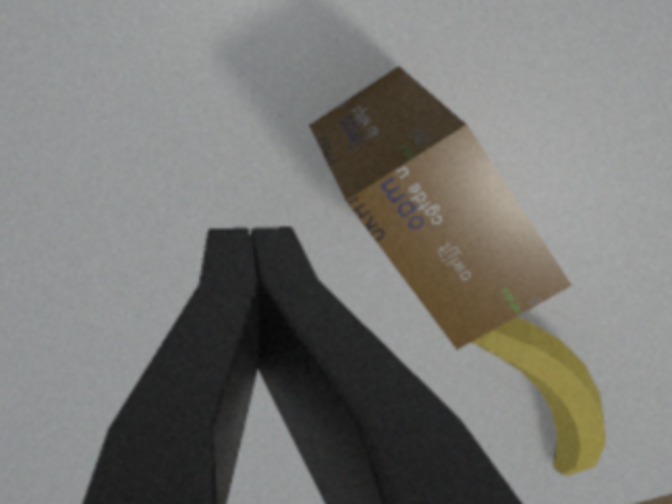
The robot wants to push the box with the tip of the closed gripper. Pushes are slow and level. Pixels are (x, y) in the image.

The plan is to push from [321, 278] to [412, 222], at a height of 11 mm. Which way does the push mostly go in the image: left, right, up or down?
right

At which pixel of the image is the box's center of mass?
[425, 196]

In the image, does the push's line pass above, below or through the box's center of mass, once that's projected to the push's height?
Below it

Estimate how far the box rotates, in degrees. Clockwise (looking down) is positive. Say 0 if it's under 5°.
-36
